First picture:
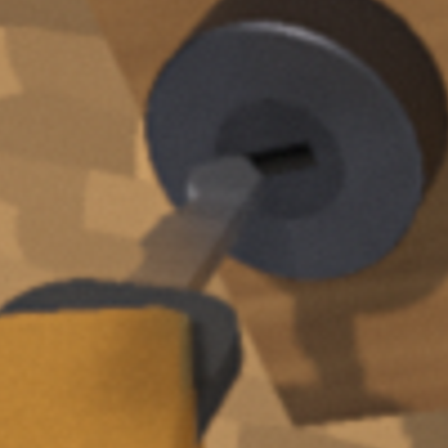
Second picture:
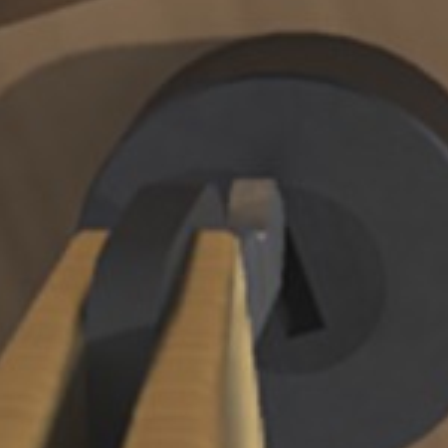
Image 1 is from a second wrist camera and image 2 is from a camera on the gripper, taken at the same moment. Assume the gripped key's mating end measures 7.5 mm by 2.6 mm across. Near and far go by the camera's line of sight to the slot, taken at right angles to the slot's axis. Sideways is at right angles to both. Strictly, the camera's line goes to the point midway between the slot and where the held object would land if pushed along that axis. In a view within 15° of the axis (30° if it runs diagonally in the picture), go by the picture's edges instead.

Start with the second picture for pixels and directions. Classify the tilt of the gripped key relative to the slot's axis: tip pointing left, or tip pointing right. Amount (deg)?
0°
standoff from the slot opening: 0.2 mm
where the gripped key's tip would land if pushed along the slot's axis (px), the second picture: (264, 218)
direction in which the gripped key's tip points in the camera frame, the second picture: [0.00, -0.36, 0.93]
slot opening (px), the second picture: (287, 282)
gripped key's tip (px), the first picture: (237, 168)
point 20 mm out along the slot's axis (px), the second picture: (240, 389)
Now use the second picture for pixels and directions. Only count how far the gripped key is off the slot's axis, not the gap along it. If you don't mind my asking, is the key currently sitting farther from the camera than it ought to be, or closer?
closer
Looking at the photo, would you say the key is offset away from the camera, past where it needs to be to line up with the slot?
No
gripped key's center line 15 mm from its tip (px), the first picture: (181, 249)
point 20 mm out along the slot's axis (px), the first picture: (205, 271)
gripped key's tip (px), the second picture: (264, 218)
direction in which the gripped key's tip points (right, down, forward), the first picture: [0.27, -0.59, 0.76]
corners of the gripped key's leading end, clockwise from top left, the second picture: (243, 202), (282, 202), (284, 234), (245, 234)
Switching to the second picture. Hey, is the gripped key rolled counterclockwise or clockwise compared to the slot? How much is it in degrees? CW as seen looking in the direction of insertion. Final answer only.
clockwise, 17°
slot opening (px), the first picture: (279, 160)
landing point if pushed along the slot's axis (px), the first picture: (238, 167)
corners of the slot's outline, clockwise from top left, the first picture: (240, 154), (308, 140), (319, 165), (251, 179)
